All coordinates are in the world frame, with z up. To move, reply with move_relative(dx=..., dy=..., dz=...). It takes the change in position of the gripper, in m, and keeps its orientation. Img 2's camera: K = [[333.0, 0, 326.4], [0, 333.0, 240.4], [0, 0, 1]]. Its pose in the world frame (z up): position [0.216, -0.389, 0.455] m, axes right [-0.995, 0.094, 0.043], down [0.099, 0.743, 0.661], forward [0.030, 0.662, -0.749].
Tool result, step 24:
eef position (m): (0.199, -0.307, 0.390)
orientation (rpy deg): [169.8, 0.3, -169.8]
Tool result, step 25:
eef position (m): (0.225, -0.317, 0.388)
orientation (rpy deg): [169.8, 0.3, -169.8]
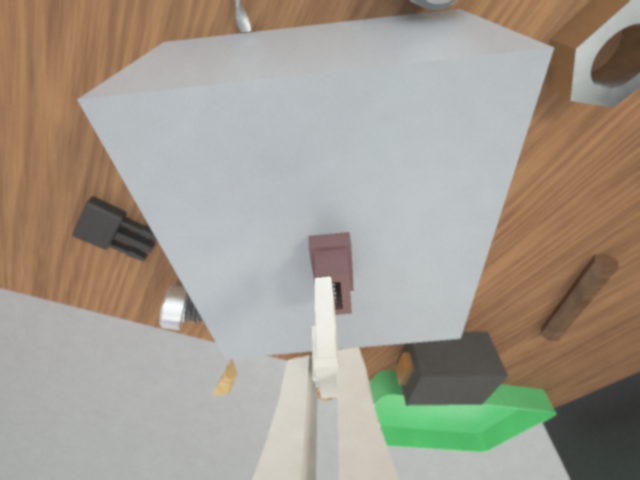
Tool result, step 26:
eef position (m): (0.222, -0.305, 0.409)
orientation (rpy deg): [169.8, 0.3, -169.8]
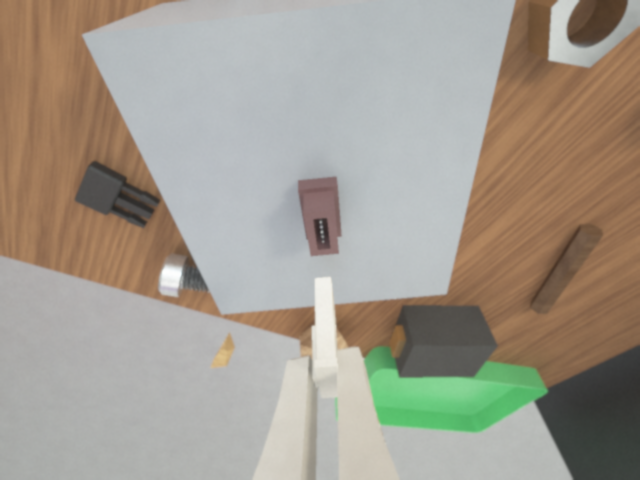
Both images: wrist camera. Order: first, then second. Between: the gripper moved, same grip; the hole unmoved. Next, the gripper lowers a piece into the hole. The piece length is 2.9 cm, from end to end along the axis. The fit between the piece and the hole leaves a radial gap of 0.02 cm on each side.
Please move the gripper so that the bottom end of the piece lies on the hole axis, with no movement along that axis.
move_relative(dx=0.000, dy=0.000, dz=0.000)
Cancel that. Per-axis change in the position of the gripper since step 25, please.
(-0.003, 0.012, 0.021)
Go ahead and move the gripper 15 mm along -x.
move_relative(dx=-0.015, dy=0.000, dz=0.000)
